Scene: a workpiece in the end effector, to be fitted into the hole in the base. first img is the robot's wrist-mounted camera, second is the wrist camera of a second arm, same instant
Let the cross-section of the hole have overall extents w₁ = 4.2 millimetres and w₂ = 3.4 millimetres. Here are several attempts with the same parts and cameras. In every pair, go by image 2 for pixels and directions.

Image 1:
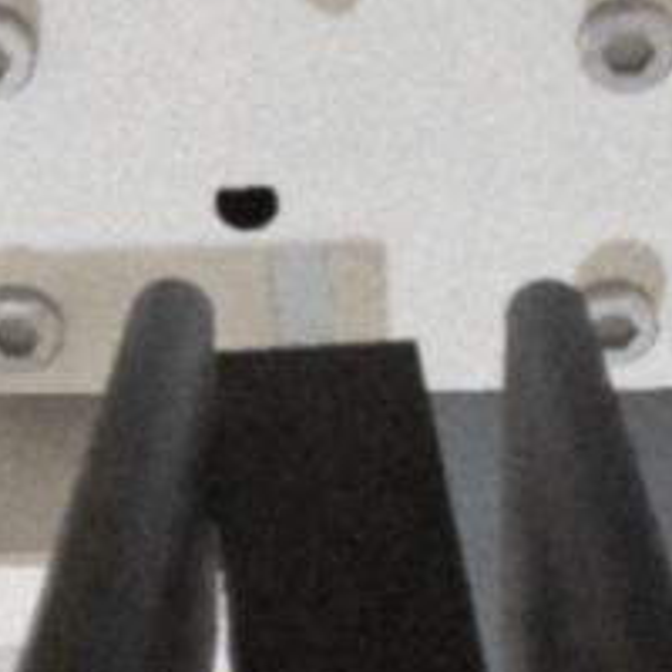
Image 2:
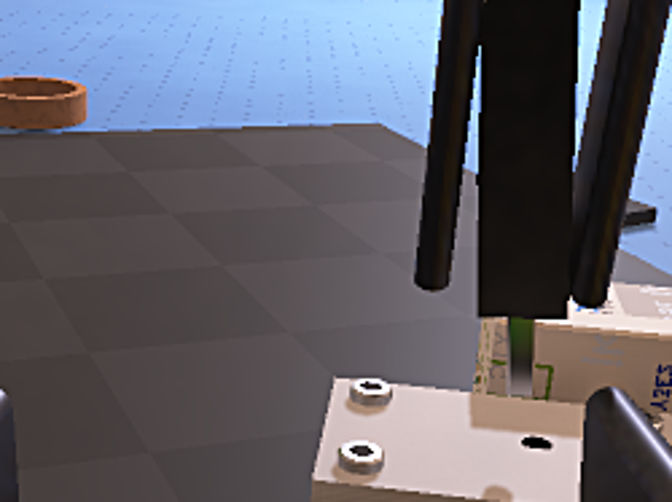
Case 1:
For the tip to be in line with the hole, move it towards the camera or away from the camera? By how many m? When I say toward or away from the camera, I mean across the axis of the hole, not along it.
Away, 0.001 m

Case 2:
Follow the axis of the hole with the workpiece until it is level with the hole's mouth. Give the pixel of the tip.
[512, 443]

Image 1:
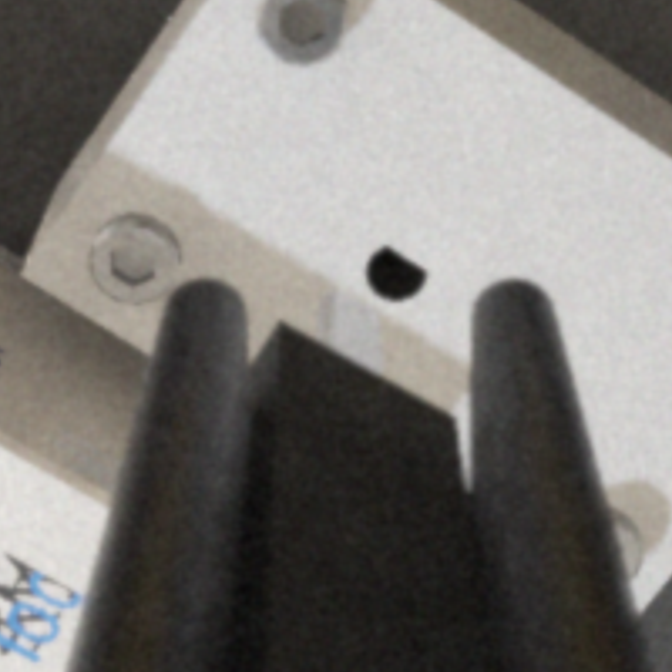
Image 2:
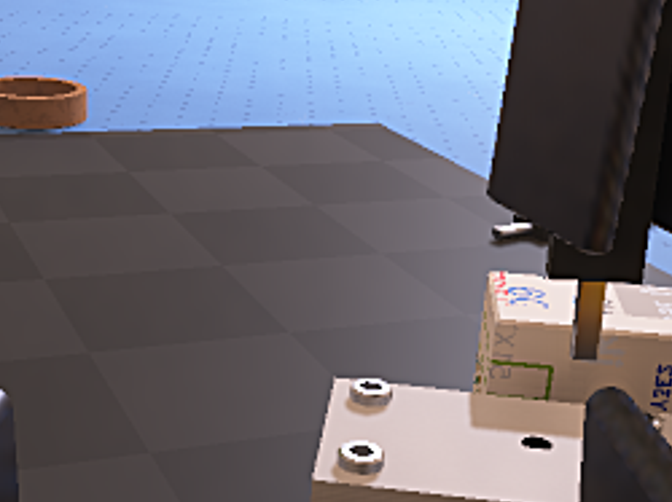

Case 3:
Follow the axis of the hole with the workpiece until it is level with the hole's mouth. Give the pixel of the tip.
[568, 448]

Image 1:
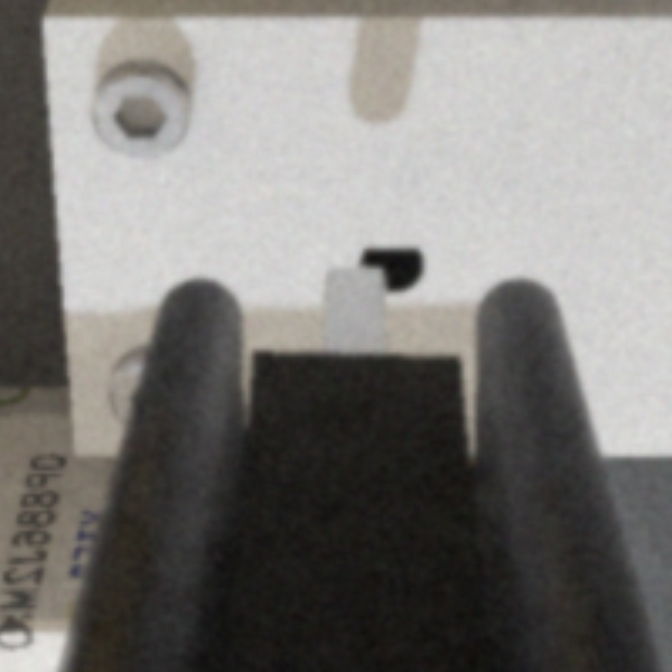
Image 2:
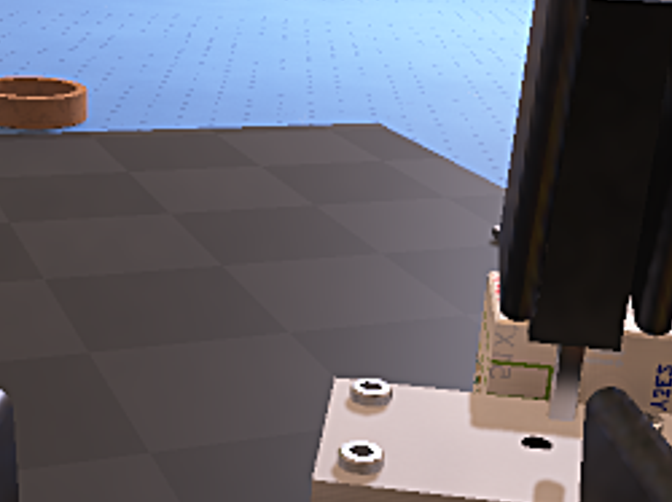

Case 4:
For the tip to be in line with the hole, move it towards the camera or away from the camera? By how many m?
Away, 0.001 m

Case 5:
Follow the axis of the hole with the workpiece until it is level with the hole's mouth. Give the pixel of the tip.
[555, 452]

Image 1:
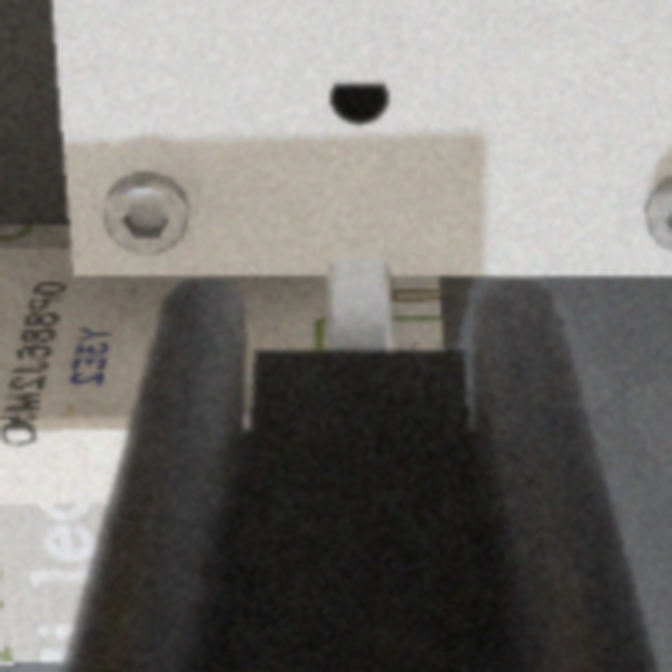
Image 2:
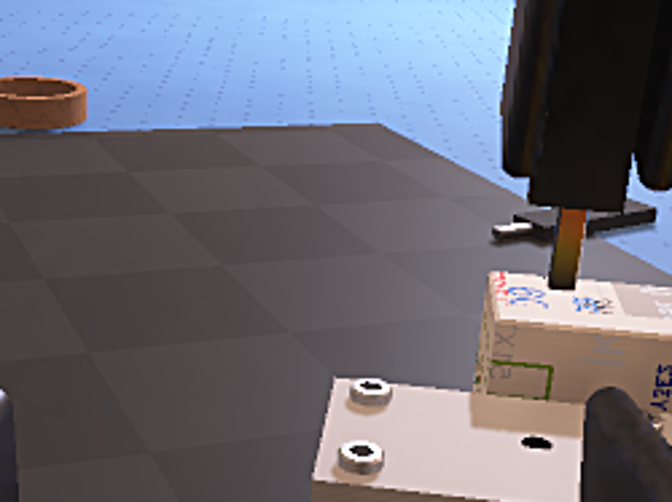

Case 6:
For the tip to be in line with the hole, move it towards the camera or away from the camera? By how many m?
0.000 m

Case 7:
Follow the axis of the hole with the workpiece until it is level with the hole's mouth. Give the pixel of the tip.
[537, 444]
